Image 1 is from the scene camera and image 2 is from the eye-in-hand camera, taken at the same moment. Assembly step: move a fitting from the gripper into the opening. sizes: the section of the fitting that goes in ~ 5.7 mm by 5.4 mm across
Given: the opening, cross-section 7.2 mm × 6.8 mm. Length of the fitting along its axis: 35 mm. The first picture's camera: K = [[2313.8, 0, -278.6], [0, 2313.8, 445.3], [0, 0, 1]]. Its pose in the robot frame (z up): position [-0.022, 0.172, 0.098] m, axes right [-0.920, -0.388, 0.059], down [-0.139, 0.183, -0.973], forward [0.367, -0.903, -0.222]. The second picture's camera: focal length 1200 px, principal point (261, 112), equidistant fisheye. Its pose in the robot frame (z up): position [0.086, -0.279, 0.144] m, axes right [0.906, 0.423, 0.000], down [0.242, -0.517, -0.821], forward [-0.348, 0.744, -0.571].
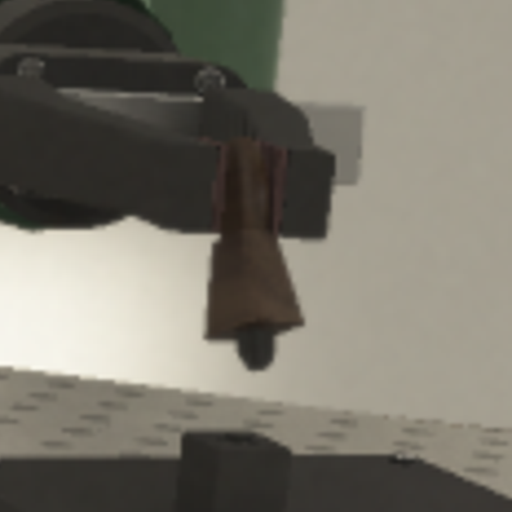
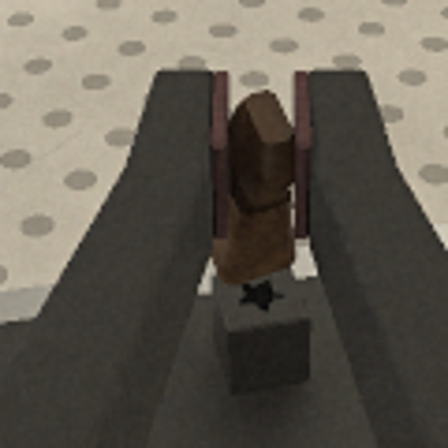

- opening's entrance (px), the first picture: (237, 439)
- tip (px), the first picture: (258, 369)
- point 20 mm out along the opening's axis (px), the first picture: (251, 306)
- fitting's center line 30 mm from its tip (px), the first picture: (236, 175)
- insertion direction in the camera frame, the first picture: [-0.06, 0.97, 0.22]
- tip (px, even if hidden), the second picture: (239, 252)
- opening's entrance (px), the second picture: (260, 295)
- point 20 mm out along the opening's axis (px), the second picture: (259, 184)
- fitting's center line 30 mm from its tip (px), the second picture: (264, 139)
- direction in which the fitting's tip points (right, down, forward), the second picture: [-0.11, 0.52, 0.85]
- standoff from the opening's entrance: 10.1 mm
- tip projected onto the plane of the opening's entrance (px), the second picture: (240, 306)
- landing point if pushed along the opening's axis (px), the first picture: (251, 436)
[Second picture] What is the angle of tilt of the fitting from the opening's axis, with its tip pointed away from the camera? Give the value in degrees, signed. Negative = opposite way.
24
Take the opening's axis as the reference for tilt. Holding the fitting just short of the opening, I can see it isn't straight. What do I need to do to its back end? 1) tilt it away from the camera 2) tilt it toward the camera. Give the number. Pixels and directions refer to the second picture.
1
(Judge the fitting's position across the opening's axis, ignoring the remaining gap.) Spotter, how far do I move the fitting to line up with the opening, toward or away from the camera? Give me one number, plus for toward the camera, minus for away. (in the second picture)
-2.2 mm
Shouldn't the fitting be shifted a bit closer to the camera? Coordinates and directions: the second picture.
No
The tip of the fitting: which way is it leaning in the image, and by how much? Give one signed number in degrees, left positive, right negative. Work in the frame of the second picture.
6°
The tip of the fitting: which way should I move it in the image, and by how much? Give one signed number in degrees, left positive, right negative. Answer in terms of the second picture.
-6°
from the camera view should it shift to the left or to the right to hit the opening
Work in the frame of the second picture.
to the right
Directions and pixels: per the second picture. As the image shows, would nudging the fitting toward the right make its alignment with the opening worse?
No
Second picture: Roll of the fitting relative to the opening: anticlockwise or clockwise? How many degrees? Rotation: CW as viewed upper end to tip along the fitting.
Can't tell exactly from this view: somewhere between 3 degrees clockwise and 29 degrees anticlockwise. I'd look again from closer, or from another side.
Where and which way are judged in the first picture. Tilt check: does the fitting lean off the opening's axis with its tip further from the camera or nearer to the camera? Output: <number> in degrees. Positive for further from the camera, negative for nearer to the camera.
-21
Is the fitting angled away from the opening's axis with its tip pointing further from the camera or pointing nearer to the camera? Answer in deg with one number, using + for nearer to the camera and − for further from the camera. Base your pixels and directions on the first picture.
21
